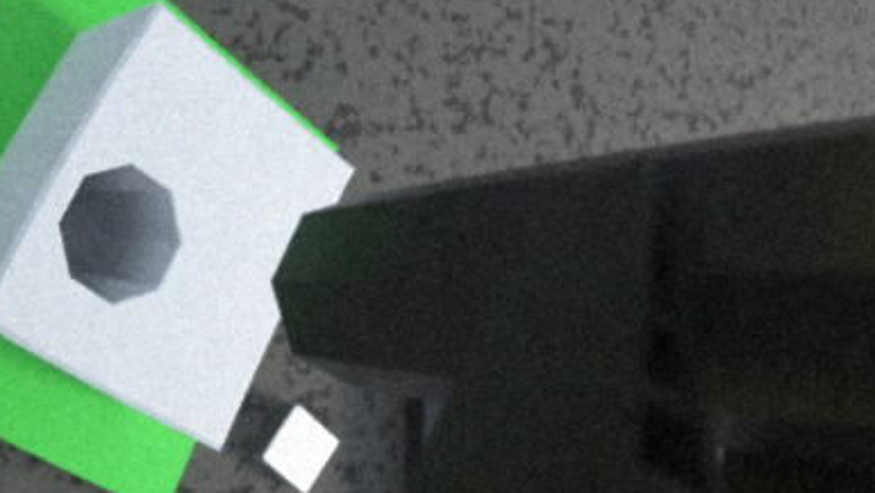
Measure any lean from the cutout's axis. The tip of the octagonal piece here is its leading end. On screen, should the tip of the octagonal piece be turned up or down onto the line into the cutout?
up

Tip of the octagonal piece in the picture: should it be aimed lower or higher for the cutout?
higher

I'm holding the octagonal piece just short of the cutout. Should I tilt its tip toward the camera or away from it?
Toward the camera.

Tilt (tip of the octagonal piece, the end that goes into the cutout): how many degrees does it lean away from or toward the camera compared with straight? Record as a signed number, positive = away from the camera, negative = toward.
10°

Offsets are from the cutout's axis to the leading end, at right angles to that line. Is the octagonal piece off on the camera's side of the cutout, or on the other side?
the camera's side

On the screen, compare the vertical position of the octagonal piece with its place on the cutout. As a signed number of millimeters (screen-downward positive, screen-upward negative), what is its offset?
+4 mm
